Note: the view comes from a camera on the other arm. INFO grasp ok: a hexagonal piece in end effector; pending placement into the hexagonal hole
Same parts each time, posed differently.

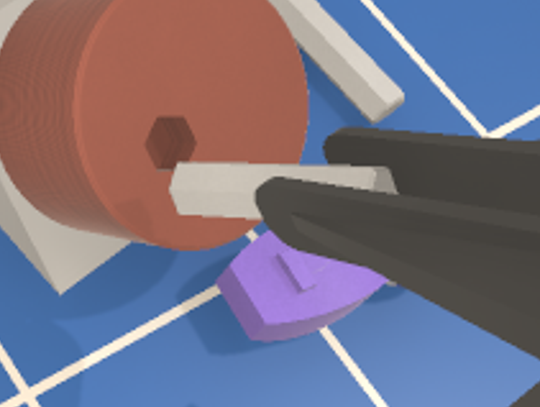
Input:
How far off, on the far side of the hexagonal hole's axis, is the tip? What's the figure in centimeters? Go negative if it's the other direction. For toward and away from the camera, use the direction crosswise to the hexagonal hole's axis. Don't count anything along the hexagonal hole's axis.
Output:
-0.51

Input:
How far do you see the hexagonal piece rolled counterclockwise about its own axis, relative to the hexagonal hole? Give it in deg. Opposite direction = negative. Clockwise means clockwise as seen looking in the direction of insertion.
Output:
0

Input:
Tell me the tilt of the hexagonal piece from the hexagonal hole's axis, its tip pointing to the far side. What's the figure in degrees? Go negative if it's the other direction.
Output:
-18

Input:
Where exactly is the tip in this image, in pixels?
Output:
(183, 187)

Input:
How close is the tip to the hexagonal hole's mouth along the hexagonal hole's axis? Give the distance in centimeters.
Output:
1.11 cm

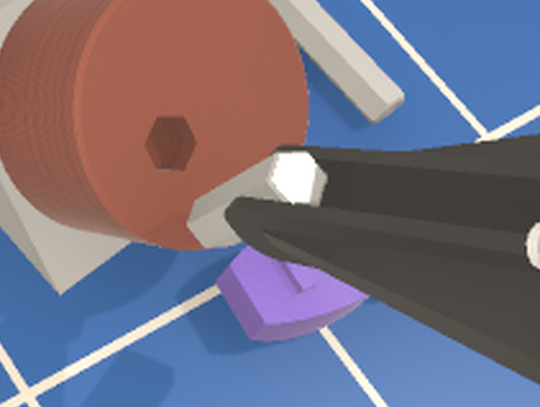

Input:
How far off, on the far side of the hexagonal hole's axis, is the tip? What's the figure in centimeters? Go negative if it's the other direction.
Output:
0.59

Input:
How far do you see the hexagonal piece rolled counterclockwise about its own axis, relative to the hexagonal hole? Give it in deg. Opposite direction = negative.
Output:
1

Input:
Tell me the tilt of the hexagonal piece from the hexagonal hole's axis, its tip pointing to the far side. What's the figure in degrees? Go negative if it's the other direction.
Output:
19

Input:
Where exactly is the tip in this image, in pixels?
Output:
(212, 223)

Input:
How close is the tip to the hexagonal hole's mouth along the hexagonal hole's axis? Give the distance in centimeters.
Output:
0.56 cm

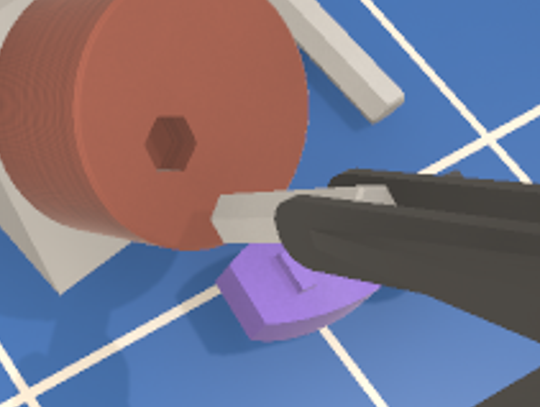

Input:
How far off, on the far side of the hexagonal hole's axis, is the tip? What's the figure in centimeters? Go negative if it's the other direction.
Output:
1.00

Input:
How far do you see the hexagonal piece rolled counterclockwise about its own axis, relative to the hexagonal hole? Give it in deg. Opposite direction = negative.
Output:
-1

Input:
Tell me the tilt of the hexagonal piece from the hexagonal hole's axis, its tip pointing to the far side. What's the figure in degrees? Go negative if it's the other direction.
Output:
2

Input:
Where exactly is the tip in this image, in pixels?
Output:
(231, 218)

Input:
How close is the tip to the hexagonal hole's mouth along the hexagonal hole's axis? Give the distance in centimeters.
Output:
0.54 cm

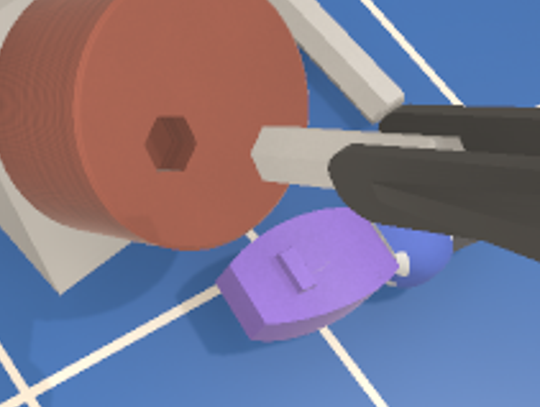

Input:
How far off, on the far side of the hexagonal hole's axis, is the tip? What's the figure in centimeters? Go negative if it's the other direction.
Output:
0.00

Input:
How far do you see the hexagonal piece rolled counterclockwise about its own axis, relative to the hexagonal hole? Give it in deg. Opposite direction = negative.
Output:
0

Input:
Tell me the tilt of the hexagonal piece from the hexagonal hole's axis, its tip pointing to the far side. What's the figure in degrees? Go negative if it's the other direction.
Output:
0

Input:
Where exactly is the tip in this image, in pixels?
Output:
(272, 153)

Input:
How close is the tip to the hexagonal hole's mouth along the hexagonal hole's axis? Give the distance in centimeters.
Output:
2.50 cm

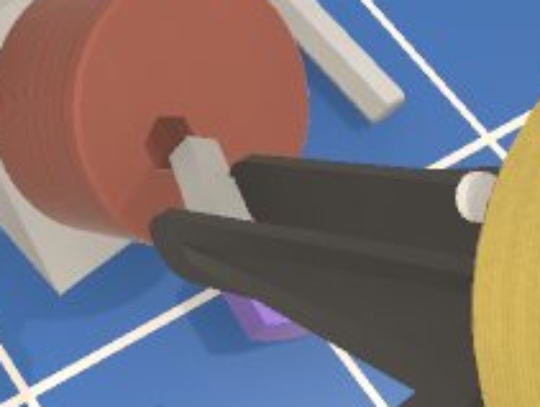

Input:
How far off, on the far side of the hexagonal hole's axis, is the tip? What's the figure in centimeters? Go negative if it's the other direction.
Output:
0.17

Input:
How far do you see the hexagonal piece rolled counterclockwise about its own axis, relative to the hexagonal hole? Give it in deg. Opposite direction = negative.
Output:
-3

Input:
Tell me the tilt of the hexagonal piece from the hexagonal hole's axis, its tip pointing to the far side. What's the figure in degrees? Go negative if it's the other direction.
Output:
28

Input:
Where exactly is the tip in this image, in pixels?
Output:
(197, 159)

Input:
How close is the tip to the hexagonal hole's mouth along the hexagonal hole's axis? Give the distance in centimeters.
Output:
0.51 cm

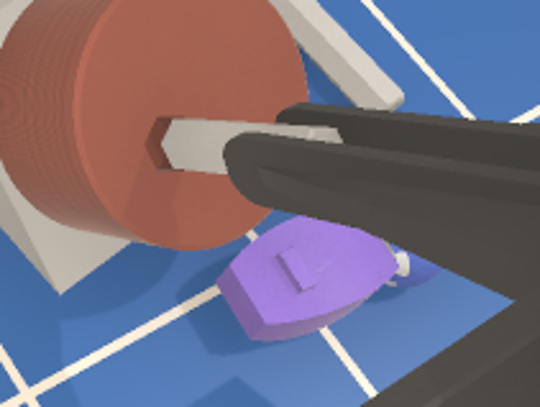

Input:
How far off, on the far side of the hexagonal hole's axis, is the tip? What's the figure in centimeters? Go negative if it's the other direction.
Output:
0.00

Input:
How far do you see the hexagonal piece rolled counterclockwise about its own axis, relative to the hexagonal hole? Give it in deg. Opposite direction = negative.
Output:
0

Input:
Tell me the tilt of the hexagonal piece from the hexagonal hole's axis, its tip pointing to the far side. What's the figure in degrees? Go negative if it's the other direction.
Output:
0

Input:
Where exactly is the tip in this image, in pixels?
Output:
(182, 143)

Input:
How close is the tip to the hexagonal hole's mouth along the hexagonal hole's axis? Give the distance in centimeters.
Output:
0.31 cm

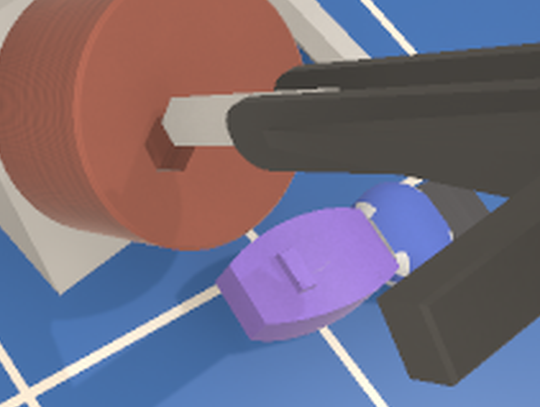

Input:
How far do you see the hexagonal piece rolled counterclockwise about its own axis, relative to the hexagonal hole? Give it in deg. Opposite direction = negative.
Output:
2

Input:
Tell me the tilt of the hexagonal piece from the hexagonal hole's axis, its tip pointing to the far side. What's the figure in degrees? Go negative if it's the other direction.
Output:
-1

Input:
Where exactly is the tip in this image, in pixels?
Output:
(182, 121)

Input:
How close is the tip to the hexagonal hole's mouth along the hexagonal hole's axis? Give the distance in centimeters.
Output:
0.31 cm

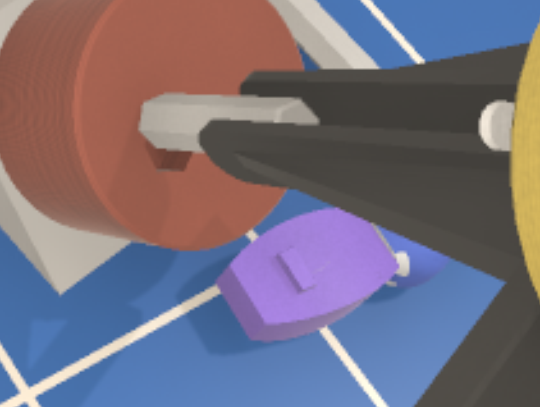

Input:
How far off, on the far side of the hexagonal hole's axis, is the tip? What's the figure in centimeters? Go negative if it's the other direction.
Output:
-0.29

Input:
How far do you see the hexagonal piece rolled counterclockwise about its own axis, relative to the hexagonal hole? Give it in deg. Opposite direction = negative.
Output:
19

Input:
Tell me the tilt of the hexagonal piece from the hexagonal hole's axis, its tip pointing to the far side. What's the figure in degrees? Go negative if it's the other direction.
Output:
0

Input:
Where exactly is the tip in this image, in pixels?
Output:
(158, 120)

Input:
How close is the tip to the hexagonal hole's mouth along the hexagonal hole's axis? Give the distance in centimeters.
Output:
0.02 cm
